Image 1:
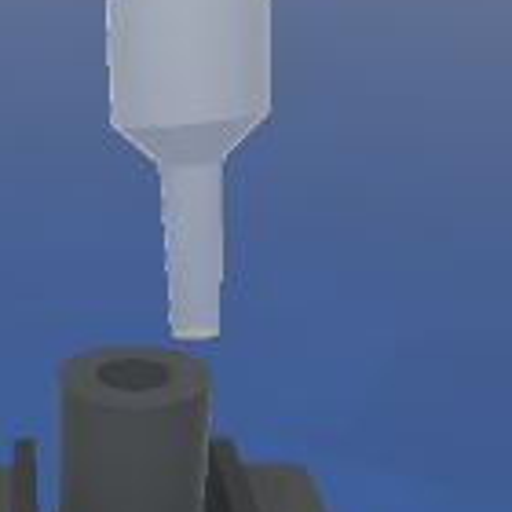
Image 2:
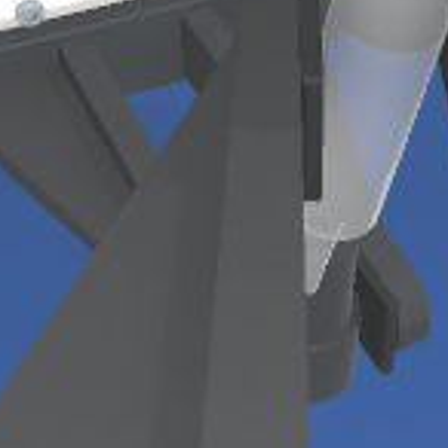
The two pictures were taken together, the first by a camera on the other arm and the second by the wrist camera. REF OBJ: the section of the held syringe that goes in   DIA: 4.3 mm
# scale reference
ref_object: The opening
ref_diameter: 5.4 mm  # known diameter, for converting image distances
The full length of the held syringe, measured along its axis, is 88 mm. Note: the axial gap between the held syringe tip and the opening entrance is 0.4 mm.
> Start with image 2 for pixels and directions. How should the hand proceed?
Tilt the held syringe's back end 8° left and 5° farther from the camera, pivoting on its tip. Shift the held syringe 0.001 m right and 0.008 m farther from the camera. Then guide it straight in.
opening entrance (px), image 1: (134, 374)
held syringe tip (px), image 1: (195, 333)
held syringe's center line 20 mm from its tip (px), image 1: (187, 44)
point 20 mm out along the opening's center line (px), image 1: (146, 73)
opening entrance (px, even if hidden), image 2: (315, 232)
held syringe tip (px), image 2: (303, 281)
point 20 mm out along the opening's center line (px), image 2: (325, 106)
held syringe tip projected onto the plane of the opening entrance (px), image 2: (302, 283)
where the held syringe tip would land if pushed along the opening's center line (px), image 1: (195, 338)
